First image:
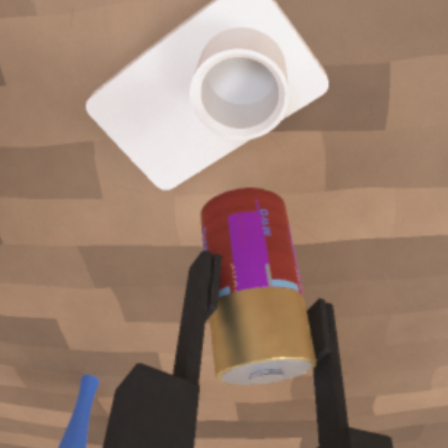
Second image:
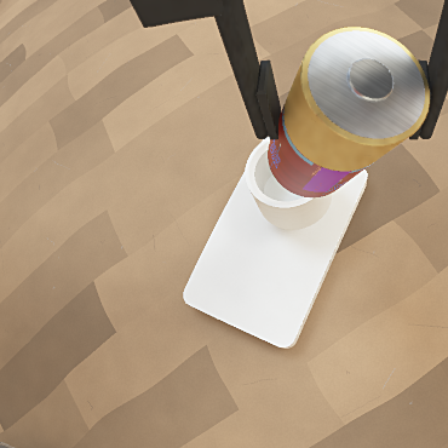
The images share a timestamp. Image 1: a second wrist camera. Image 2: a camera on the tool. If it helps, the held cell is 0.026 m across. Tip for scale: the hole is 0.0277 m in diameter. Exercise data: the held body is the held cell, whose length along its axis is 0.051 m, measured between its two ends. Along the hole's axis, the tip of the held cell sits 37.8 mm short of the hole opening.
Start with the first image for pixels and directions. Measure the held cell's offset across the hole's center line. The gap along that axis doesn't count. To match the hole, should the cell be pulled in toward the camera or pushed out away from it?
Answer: Pulled in
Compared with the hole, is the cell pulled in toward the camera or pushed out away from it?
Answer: Pushed out
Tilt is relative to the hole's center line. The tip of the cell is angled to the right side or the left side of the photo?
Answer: It is angled to the left side.
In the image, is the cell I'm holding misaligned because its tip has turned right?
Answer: No
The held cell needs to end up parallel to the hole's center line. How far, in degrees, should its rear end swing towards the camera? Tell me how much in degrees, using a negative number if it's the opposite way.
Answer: 19
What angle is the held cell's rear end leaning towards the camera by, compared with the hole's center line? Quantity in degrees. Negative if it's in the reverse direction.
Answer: -19
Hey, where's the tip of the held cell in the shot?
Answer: [242, 211]
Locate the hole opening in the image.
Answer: [239, 96]
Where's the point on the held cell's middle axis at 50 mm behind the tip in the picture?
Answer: [266, 373]
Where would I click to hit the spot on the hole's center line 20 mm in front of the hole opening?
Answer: [236, 123]
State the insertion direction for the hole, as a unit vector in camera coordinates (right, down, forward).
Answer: [0.00, -0.51, 0.86]
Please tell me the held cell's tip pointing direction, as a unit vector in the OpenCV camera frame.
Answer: [-0.14, -0.76, 0.64]
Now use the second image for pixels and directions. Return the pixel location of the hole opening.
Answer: [287, 168]
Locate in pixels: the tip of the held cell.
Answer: [310, 156]
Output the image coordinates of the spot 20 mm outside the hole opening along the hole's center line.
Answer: [280, 142]
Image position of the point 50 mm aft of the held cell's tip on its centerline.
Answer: [369, 81]
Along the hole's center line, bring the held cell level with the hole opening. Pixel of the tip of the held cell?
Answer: [318, 205]
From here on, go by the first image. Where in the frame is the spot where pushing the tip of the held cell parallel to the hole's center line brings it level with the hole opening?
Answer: [246, 147]
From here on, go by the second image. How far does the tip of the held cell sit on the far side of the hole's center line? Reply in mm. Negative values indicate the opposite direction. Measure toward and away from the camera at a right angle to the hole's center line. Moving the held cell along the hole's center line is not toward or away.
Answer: -19
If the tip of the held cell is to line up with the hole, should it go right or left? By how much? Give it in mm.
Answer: left, 9 mm
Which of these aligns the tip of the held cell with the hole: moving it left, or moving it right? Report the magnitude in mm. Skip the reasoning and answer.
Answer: left, 9 mm
